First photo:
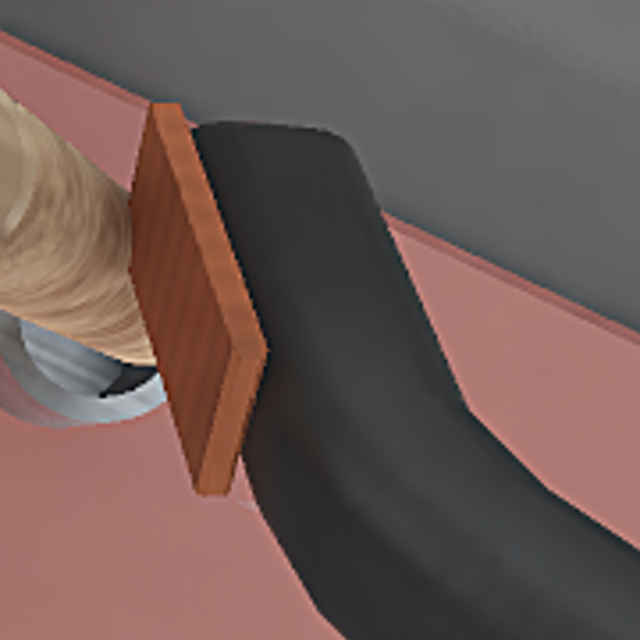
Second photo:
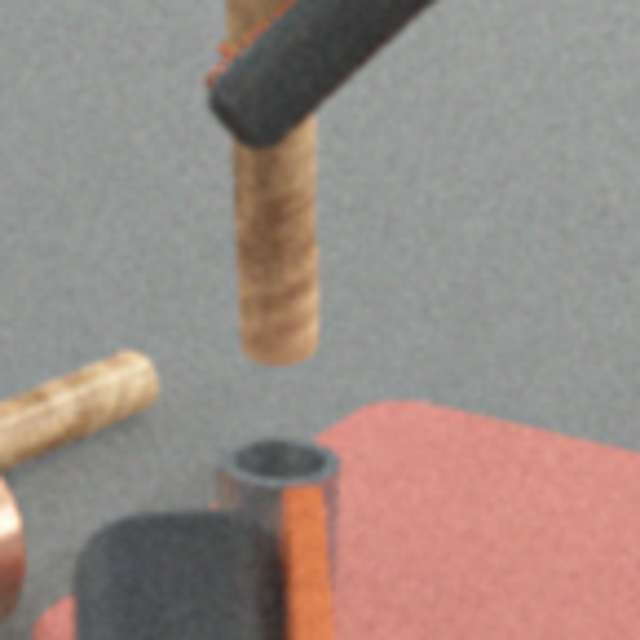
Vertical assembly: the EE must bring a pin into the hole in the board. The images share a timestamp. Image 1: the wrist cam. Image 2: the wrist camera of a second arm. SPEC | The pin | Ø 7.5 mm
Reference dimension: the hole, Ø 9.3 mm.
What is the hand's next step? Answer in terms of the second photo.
Swing the pin's back end 3° right and 21° away from the camera, pivoting on its leading end. Then slide it straight in.
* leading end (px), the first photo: [147, 296]
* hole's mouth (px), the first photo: [99, 318]
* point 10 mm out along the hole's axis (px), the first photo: [136, 306]
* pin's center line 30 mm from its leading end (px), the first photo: [34, 228]
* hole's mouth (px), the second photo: [279, 460]
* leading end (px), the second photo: [279, 342]
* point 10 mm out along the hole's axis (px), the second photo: [282, 364]
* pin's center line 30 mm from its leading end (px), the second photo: [271, 87]
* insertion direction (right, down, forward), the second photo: [-0.01, 0.89, 0.46]
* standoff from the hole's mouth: 12 mm
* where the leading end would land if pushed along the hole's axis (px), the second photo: [275, 459]
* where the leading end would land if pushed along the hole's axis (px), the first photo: [101, 312]
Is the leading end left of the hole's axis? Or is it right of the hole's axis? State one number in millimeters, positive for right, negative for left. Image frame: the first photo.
0
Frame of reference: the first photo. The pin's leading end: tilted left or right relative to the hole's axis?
right
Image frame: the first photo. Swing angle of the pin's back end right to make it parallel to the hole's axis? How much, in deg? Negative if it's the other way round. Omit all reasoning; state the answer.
21
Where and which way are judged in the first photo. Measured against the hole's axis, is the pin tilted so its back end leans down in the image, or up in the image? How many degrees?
up, 1°
